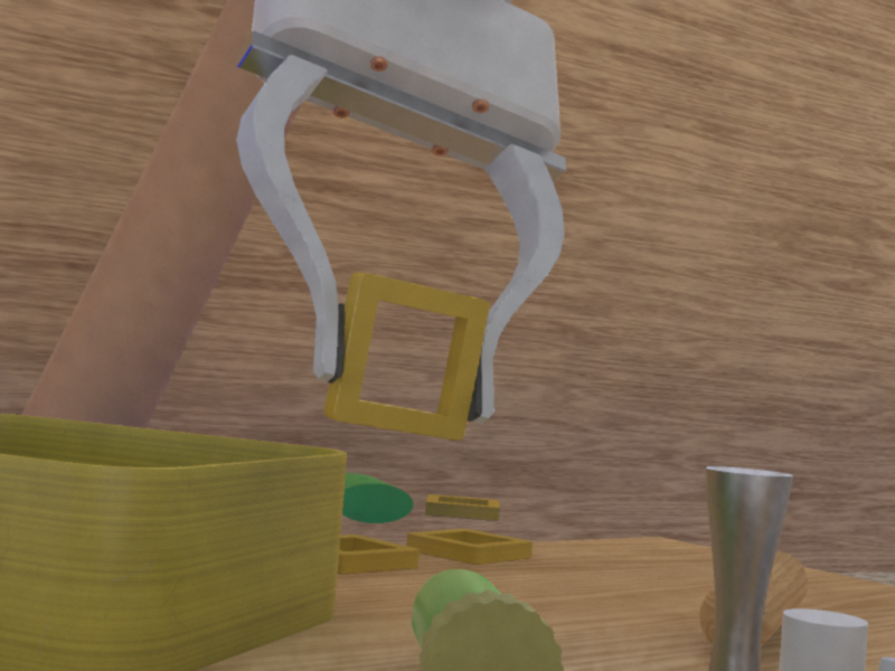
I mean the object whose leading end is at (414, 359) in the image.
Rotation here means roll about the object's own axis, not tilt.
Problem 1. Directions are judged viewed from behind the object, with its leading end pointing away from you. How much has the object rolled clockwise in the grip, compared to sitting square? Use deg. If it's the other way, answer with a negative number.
5
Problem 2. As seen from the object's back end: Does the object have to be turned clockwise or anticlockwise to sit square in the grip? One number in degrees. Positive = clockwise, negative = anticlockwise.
-5
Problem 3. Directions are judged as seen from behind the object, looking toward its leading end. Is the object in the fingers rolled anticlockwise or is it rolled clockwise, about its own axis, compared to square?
Clockwise
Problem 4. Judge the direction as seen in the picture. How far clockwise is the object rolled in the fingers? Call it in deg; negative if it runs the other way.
-5
